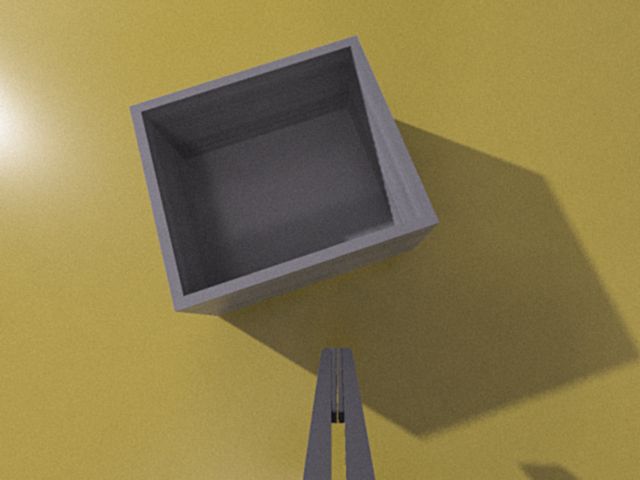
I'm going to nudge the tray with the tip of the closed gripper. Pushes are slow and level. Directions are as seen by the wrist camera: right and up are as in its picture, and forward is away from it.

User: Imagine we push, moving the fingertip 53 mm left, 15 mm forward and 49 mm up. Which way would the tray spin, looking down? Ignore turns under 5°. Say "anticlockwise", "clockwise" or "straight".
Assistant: clockwise
